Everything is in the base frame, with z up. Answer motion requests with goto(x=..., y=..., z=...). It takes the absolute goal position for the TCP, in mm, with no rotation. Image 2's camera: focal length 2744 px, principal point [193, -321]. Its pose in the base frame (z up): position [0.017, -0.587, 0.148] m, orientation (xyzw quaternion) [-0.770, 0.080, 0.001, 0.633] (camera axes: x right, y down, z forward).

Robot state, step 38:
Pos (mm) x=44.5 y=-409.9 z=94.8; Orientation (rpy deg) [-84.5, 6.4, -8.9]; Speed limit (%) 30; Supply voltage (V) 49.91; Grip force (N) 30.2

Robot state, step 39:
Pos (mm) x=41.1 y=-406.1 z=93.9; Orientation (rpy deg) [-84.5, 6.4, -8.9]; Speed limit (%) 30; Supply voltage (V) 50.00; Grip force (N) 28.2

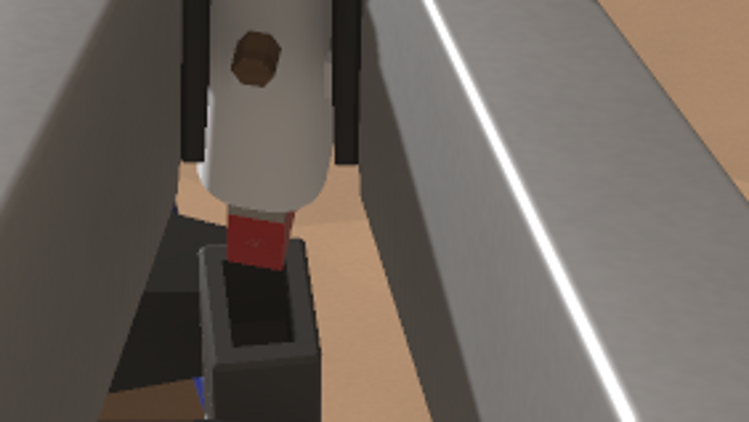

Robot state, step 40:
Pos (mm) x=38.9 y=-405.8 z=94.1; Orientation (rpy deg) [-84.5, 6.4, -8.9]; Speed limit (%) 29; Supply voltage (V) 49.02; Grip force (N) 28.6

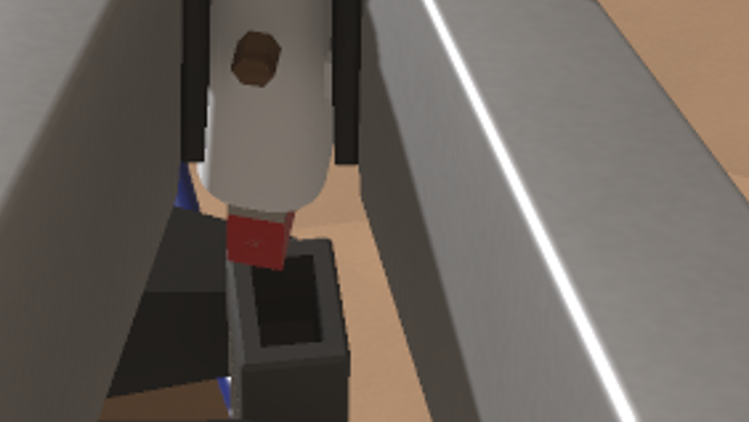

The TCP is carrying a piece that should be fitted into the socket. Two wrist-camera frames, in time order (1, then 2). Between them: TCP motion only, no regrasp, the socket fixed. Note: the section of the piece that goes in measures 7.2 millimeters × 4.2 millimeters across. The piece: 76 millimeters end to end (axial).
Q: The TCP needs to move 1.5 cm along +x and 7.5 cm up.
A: goto(x=53.9, y=-405.8, z=169.1)

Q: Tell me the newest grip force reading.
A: 28.6 N

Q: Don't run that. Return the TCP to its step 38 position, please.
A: goto(x=44.5, y=-409.9, z=94.8)
